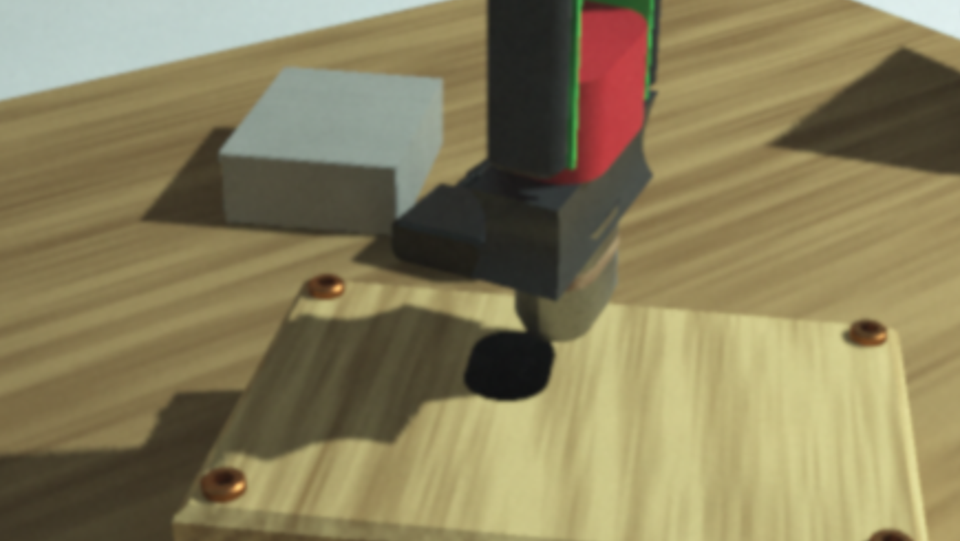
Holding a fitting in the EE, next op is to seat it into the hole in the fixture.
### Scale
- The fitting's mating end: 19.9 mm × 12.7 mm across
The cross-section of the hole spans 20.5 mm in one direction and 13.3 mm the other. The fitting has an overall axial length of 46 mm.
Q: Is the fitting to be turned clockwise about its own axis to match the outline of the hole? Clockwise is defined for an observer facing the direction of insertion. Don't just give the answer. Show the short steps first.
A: Across its tip, its midline runs from (534, 301) to (597, 318)
Matched to the hole, that would run from (531, 307) to (600, 312)
So it's rolled about 17° clockwise
Answer: no
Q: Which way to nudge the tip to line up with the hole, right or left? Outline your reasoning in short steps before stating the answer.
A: Tip at (565, 309), hole at (510, 364)
Gap along the axis ≈ 8.0 mm
Pushed straight in, it lands at (564, 353)
Its miss has a component of 53.9 px right
Scale that way ≈ 6.42 px/mm
Offset = 53.9 / 6.42 = 8.4 mm
Answer: left
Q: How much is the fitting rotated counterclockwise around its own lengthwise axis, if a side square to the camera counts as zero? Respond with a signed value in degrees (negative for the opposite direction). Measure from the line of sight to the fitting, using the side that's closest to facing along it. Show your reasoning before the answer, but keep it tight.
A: Across its tip, its midline runs from (534, 301) to (597, 318)
Square to the camera, that would run from (530, 309) to (600, 310)
So it's rolled about 23° clockwise
Answer: -23
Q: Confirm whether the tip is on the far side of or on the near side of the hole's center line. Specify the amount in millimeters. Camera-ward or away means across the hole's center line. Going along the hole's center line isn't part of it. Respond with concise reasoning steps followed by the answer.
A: Tip at (565, 309), hole at (510, 364)
Gap along the axis ≈ 8.0 mm
Pushed straight in, it lands at (564, 353)
Its miss has a component of 12.0 px to the far side
Scale that way ≈ 3.47 px/mm
Offset = 12.0 / 3.47 = 3.5 mm
Answer: 3.5 mm to the far side
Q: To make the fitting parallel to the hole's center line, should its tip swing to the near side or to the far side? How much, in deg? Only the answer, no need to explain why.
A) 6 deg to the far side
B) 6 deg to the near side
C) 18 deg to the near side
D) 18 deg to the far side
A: B
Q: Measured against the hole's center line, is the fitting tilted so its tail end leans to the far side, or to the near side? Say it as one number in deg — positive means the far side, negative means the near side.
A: -6
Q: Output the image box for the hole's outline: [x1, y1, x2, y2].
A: [463, 330, 555, 401]
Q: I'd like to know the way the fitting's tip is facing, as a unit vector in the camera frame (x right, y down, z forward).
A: [-0.03, 0.82, 0.57]
